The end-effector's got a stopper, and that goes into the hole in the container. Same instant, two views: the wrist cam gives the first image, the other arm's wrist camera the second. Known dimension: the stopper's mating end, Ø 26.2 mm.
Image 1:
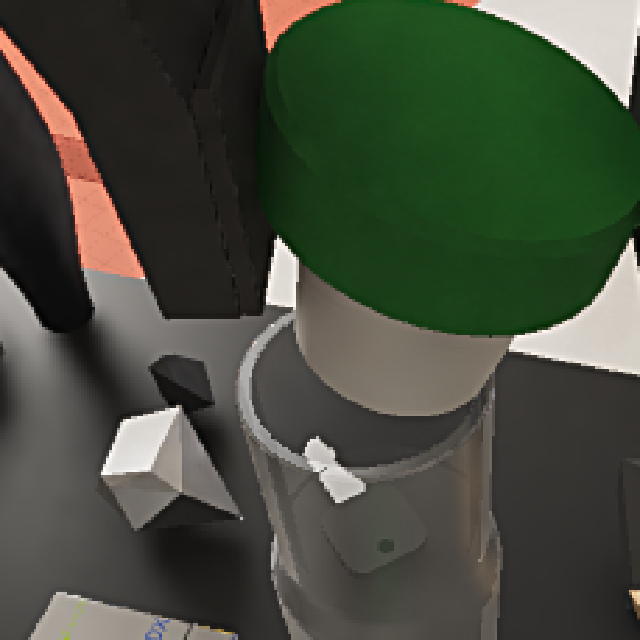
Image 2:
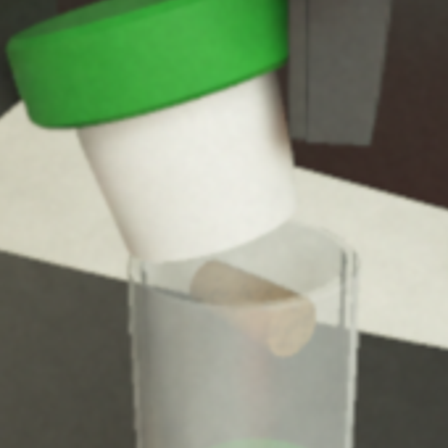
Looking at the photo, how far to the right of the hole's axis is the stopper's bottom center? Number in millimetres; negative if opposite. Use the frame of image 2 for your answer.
-4.1
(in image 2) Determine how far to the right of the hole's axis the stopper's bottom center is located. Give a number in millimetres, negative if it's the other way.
-4.1
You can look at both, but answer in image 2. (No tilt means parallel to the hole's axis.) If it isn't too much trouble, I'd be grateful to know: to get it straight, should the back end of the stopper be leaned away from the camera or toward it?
Toward
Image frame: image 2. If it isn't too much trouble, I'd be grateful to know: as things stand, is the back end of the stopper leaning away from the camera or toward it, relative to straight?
Away
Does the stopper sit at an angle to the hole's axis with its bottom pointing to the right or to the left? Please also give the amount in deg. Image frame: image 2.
right, 16 deg
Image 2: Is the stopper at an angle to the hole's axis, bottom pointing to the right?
yes
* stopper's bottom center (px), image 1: (395, 337)
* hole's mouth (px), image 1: (365, 376)
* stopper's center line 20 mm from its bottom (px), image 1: (440, 199)
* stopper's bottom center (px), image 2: (212, 224)
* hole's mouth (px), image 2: (244, 256)
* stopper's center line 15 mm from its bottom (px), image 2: (179, 115)
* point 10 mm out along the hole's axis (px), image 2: (243, 185)
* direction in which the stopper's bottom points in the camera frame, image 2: [0.27, 0.94, 0.19]
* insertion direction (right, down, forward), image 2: [0.00, 0.97, 0.26]
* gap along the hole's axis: 5.0 mm
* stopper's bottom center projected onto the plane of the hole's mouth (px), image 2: (213, 259)
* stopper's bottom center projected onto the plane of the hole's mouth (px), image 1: (398, 367)
